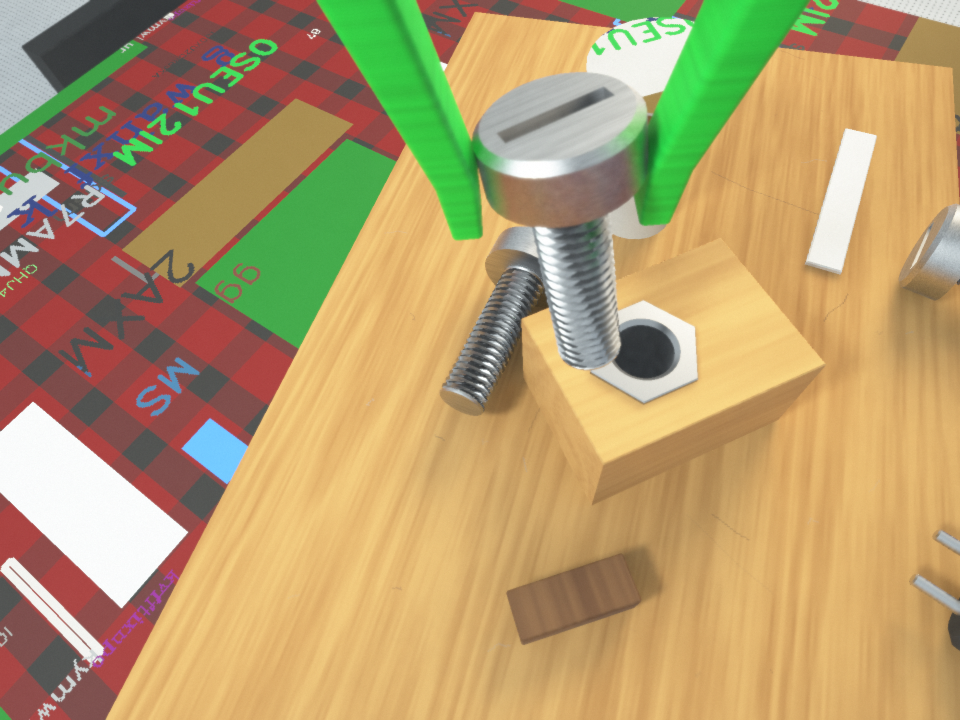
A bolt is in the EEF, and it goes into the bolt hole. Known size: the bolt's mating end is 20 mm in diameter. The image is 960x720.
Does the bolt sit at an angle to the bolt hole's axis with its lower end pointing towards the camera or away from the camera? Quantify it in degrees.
towards, 7 degrees
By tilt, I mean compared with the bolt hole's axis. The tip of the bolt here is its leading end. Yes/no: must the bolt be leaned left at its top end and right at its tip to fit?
no
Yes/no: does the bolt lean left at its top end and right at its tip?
yes
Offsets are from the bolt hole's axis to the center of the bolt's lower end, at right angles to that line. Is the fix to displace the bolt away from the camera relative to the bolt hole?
Yes
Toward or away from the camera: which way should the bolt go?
Away from the camera
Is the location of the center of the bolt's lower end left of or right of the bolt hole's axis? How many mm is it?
left, 17.3 mm
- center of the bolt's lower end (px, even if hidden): [589, 346]
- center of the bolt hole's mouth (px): [643, 348]
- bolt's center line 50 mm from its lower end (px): [571, 222]
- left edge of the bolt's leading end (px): [561, 344]
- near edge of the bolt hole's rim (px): [638, 375]
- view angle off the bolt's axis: 39 degrees
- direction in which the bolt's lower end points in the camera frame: [0.23, 0.61, 0.76]
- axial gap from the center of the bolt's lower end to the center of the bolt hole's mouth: 19.5 mm
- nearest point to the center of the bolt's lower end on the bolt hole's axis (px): [653, 318]
